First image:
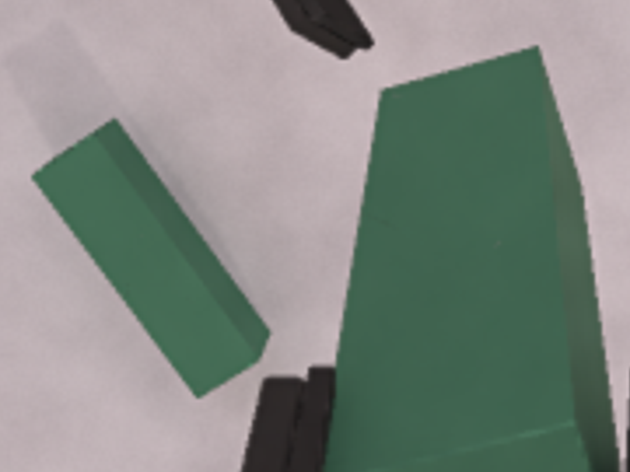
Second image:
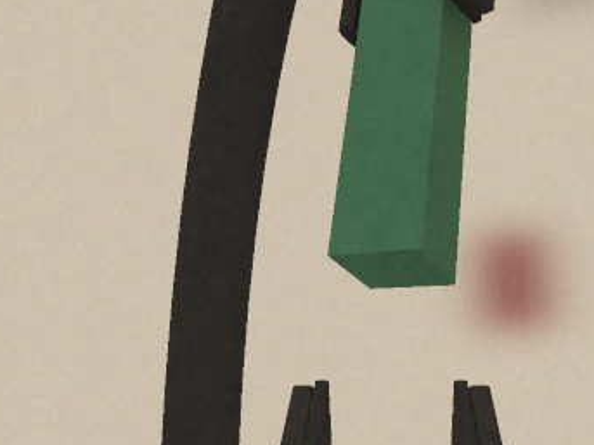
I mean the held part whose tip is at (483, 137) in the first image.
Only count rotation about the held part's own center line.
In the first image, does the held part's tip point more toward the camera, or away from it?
Away

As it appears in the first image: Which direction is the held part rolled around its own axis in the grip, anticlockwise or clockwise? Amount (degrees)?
Anticlockwise, 17°
